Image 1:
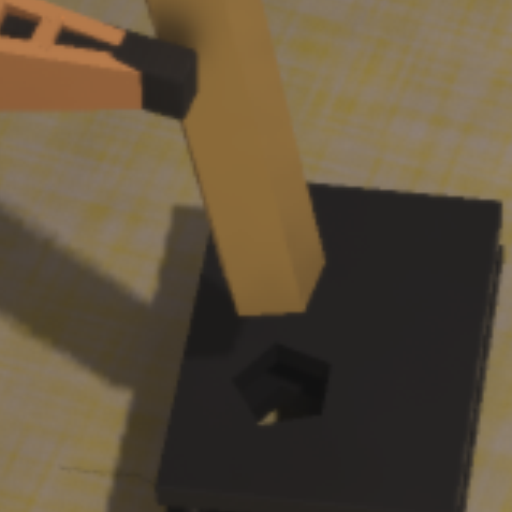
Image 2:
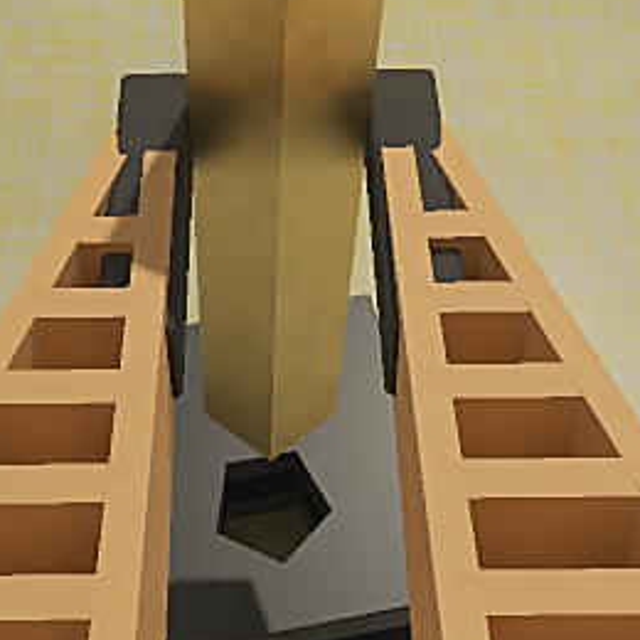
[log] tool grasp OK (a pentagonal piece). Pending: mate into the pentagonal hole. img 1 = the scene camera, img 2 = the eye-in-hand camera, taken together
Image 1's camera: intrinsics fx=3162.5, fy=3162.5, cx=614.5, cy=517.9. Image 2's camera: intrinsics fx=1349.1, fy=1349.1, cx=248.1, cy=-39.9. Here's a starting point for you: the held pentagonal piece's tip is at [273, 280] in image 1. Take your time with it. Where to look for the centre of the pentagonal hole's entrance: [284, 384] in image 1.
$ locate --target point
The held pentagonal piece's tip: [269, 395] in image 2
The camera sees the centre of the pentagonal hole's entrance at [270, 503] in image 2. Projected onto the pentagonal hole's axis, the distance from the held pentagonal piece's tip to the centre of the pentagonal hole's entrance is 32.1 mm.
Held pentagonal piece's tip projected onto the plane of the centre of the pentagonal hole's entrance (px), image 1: [284, 385]
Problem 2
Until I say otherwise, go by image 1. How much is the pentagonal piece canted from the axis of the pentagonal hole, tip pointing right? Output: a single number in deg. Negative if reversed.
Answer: 6
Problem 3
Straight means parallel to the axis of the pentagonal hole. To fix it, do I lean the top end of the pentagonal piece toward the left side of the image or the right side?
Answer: Right side
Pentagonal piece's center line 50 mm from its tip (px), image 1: [224, 95]
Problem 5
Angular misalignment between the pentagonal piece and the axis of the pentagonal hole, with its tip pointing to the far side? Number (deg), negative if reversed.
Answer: -1
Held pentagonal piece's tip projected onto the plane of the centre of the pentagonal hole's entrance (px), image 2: [270, 502]
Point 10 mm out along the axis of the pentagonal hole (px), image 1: [280, 353]
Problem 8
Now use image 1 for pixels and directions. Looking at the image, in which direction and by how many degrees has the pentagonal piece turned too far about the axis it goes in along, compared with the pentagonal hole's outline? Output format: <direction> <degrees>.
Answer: clockwise 11
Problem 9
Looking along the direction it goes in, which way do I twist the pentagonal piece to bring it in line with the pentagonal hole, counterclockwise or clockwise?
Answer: Twist it 11° counterclockwise.
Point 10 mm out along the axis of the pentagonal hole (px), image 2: [270, 472]
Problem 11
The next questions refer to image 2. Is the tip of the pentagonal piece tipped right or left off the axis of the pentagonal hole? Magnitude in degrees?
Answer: Left, 1°
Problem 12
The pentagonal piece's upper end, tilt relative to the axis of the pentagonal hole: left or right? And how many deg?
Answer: Right, 1°
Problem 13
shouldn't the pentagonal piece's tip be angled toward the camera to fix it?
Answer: yes
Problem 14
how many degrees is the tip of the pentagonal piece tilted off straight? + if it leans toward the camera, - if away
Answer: -6°
